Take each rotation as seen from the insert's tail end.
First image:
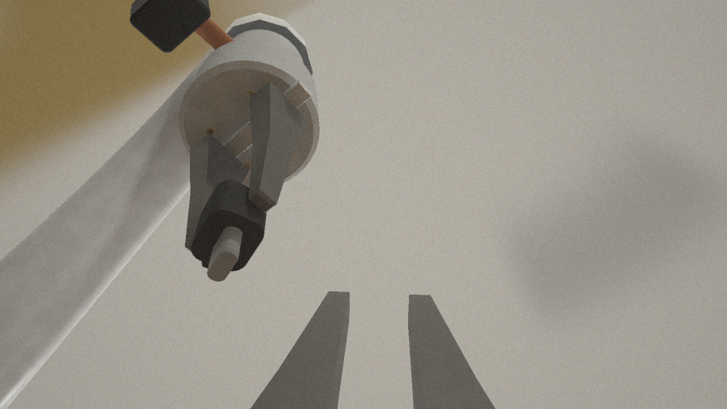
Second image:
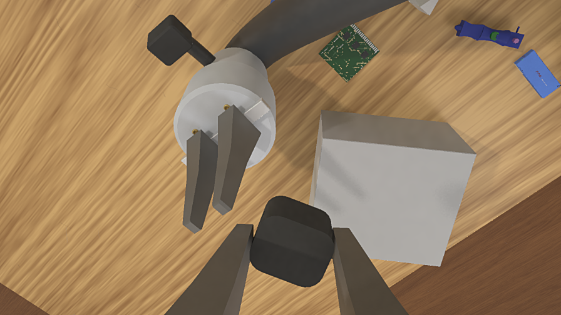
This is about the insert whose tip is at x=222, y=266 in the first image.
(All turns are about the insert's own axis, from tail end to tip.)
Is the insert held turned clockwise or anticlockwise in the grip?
Clockwise

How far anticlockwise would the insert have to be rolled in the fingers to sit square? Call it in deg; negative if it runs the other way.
+19
